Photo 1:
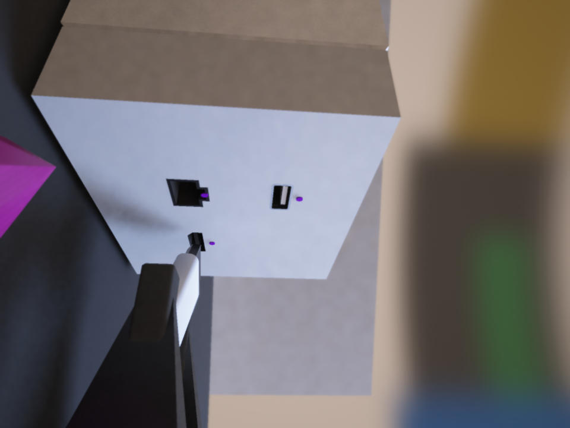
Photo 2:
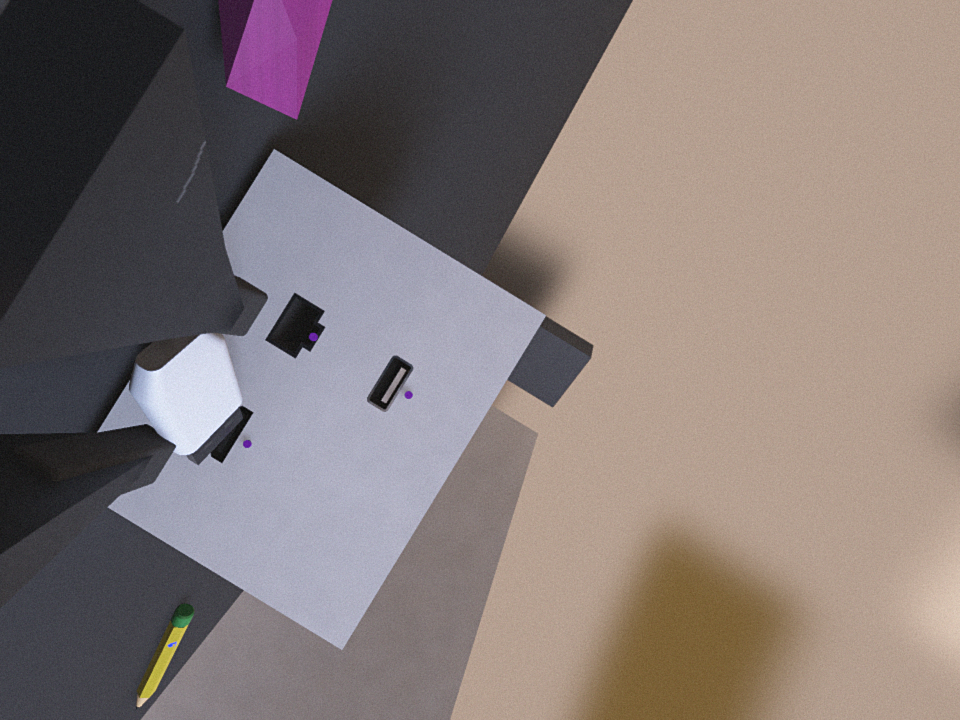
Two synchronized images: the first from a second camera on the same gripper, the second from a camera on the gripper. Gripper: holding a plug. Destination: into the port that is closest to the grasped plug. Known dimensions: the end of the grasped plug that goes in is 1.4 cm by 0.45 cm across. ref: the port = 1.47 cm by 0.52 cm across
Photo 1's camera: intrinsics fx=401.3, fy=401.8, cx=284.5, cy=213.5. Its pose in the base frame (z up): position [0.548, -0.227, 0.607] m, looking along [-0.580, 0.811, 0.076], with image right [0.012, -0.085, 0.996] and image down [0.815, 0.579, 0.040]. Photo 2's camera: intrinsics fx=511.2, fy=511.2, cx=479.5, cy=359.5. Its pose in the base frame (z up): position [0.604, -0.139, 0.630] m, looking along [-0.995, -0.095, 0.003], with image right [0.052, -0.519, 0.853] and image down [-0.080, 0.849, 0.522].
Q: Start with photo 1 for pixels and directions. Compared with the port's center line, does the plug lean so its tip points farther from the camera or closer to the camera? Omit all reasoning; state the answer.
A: Farther

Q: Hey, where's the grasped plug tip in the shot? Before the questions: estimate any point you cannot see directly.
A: (194, 261)

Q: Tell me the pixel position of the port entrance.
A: (196, 242)

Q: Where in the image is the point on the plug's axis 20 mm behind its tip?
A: (179, 296)

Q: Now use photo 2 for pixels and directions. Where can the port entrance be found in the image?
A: (228, 432)

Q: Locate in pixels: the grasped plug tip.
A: (213, 436)

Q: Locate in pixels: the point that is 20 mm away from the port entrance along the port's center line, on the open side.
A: (182, 444)

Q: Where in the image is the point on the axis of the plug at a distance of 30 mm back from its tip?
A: (182, 370)

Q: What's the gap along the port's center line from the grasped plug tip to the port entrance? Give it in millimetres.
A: 7.4 mm

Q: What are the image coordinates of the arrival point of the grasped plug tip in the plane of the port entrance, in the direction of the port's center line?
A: (229, 432)

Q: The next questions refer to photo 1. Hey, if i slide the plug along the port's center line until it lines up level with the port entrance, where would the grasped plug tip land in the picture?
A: (196, 242)

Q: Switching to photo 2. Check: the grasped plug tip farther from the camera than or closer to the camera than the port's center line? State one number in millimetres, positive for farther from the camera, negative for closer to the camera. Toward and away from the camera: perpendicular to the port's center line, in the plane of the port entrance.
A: 0.0
